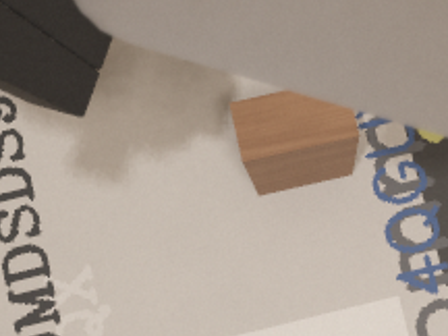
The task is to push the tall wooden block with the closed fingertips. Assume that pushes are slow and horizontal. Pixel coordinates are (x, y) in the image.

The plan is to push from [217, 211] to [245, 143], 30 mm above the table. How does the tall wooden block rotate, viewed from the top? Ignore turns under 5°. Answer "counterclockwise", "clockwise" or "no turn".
clockwise

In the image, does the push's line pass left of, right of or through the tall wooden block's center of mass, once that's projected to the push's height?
Left of it

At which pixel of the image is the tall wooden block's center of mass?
[297, 142]

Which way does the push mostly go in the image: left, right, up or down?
up
